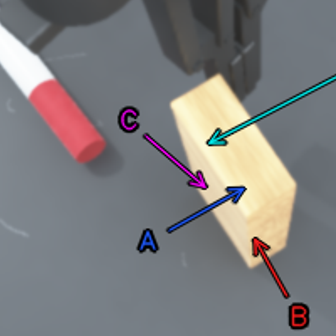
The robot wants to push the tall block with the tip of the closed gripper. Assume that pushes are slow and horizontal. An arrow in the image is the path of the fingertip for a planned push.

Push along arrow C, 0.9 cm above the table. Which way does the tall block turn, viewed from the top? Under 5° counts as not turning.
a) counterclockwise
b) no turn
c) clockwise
b
